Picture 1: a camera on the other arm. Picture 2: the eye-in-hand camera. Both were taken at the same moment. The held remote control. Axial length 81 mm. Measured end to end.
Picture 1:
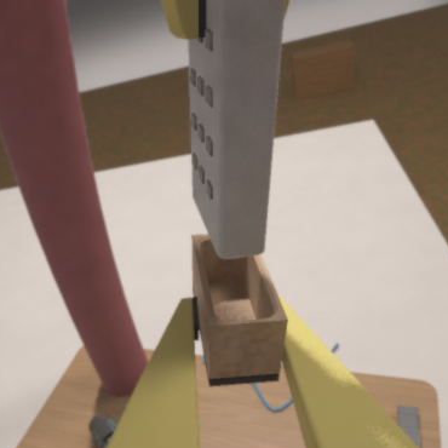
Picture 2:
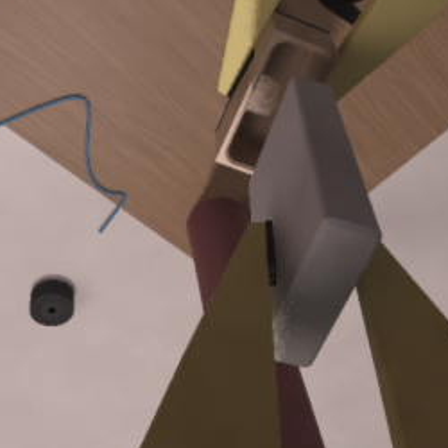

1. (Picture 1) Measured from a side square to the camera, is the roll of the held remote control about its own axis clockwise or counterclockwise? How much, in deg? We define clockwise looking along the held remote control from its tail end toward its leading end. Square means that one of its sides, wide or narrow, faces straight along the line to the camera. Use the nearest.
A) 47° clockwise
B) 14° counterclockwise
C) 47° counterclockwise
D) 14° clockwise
B

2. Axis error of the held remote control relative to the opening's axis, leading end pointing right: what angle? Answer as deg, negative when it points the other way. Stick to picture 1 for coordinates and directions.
1

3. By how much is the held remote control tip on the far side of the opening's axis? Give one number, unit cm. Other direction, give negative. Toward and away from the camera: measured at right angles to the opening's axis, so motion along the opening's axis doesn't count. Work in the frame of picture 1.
-0.1

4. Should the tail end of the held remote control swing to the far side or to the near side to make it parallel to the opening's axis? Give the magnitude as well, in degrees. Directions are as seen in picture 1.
1° to the near side

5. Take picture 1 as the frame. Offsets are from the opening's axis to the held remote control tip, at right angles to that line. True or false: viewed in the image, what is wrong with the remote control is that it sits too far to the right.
False

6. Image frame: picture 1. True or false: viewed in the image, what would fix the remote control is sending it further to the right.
True

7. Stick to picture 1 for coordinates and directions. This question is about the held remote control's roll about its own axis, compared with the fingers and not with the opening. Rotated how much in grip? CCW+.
-20°

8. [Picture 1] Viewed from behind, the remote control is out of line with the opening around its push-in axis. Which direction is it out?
Counterclockwise

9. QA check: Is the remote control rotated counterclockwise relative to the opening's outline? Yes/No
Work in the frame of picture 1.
Yes

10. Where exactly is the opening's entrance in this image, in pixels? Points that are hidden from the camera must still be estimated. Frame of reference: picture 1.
(233, 271)

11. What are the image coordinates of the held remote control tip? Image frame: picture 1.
(224, 223)

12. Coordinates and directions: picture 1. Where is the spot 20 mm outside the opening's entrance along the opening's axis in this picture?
(236, 219)

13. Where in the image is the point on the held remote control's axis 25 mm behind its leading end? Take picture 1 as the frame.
(226, 144)

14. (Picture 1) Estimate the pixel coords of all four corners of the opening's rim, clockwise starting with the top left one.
(198, 237), (246, 234), (277, 315), (216, 319)

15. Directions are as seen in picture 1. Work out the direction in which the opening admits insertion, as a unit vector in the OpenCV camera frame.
[0.06, 0.78, 0.62]

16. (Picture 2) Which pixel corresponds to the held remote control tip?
(288, 137)

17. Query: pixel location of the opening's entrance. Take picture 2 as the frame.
(274, 110)

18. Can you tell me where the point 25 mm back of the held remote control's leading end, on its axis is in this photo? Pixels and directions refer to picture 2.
(294, 176)

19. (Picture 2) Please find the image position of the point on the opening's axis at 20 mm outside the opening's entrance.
(278, 135)

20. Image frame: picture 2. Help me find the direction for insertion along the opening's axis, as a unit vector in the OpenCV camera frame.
[0.05, -0.52, 0.85]

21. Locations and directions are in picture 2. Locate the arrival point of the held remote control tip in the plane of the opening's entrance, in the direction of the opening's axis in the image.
(283, 114)

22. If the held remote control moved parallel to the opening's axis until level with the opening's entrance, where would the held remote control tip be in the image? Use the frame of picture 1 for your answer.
(223, 272)

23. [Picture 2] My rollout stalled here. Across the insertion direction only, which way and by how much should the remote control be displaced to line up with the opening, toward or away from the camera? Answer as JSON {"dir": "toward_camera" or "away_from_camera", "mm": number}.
{"dir": "toward_camera", "mm": 2}

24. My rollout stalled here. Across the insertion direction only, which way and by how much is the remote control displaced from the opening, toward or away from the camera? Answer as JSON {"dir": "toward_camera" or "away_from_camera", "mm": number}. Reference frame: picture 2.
{"dir": "away_from_camera", "mm": 2}
